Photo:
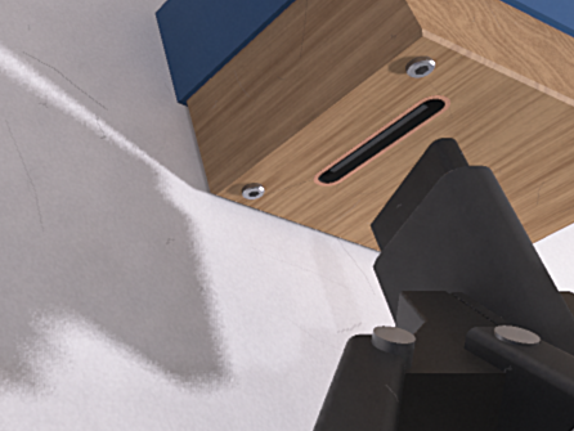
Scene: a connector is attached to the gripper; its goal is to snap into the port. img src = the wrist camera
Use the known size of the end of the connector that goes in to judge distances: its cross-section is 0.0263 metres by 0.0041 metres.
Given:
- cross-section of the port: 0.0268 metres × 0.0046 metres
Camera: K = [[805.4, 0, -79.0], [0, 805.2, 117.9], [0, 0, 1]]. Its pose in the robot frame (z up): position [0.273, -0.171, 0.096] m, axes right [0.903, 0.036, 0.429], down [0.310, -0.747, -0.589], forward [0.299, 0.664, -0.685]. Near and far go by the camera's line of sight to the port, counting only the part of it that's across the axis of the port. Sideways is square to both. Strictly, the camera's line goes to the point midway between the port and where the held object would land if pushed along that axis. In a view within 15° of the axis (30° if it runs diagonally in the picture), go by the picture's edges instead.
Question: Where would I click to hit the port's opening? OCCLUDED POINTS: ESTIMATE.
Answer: (378, 143)

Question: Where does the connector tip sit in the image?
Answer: (409, 185)

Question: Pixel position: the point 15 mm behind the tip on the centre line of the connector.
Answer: (445, 261)

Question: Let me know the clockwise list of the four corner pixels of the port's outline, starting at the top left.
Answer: (313, 178), (431, 95), (450, 104), (331, 185)

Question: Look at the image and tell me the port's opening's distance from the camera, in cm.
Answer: 17.0 cm

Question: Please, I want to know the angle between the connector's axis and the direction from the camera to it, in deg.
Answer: 58.4 degrees

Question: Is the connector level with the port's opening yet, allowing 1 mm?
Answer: no

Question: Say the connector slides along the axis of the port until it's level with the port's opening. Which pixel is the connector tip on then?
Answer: (386, 135)

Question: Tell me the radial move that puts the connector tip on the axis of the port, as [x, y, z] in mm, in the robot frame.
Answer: [0.5, 0.0, -2.4]

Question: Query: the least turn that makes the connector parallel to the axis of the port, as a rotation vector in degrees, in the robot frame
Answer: [0, 0, 0]

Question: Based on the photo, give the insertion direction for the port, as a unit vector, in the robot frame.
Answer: [-0.01, 1.00, 0.00]

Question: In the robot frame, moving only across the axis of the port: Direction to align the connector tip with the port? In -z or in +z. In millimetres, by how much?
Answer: -z, 2.4 mm

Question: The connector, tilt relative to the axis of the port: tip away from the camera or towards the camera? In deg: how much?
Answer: 0.0 degrees

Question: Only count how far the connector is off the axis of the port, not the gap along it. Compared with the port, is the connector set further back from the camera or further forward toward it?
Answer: Further forward

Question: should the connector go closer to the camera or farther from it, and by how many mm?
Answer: farther from the camera, 1.6 mm

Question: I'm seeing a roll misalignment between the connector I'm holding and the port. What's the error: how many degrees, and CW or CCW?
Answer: 25.4° CCW

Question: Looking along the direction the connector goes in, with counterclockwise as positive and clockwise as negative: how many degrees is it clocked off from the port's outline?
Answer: 25.4°

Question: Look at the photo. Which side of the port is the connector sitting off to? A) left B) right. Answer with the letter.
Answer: B
